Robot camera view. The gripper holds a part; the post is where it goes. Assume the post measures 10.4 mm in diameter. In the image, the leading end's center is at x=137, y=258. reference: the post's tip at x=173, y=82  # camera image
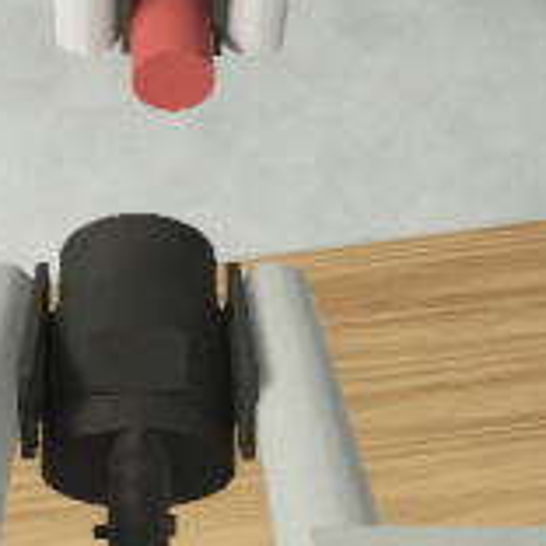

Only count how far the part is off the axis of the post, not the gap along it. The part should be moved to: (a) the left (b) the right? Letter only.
b
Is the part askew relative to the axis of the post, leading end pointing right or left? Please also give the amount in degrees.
0 deg
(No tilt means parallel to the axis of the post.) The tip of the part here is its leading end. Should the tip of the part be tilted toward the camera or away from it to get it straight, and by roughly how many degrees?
Away from the camera, 2°
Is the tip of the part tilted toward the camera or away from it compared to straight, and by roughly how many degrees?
Toward the camera, 2°
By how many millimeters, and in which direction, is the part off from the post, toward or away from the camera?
3 mm away from the camera
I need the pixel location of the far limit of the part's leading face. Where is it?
x=139, y=300
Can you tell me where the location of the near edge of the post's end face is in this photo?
x=173, y=50
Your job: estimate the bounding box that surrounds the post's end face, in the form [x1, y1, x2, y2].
[131, 51, 215, 111]
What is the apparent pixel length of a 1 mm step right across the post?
8.1
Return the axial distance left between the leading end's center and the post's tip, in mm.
25 mm
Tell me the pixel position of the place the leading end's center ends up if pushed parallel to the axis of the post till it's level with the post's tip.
x=137, y=98
